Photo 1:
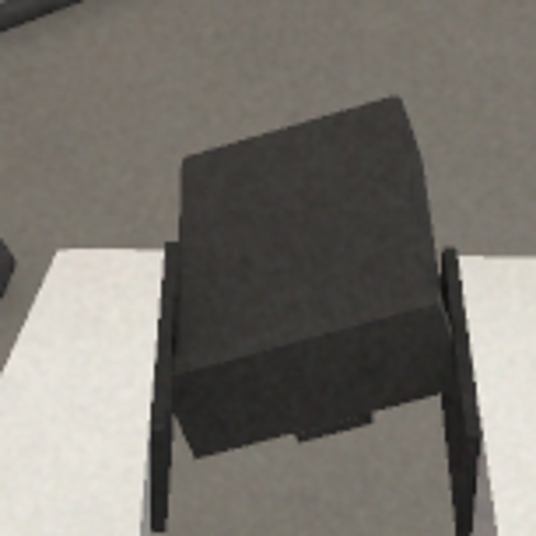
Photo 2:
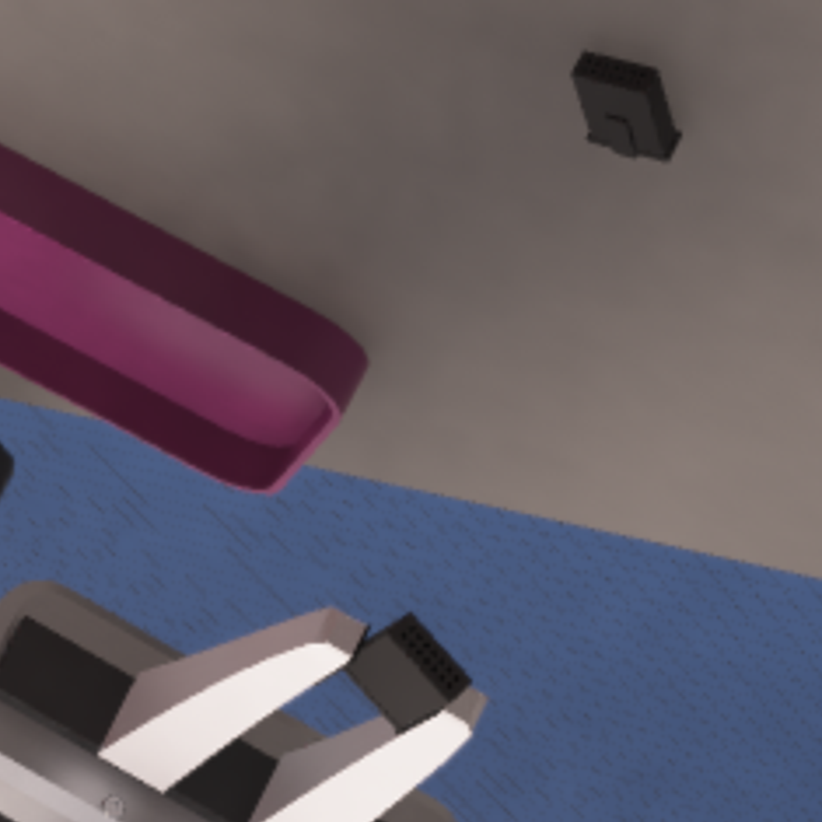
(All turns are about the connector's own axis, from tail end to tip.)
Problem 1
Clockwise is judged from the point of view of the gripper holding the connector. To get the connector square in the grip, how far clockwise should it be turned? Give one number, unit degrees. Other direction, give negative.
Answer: 19.7
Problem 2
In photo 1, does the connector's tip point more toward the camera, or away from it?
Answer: Away
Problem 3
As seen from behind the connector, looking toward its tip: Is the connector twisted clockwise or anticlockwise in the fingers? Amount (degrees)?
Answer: Anticlockwise, 19.7°
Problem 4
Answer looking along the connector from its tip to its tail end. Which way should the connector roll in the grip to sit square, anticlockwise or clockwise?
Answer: Anticlockwise
